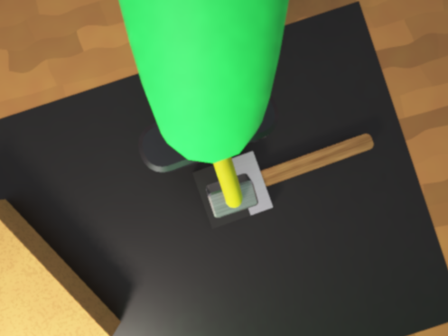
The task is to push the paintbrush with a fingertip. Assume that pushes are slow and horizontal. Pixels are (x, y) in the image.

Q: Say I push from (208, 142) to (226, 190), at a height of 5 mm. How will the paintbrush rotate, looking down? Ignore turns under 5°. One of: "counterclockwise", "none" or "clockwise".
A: counterclockwise
